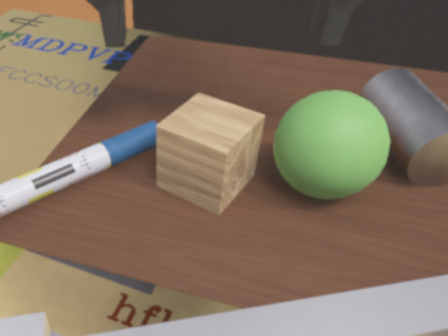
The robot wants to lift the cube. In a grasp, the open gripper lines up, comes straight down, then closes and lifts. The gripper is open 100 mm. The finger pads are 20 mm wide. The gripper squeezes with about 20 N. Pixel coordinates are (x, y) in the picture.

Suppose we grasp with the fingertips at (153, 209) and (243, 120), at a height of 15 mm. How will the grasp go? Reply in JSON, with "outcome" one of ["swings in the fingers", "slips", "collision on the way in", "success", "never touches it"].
{"outcome": "success"}
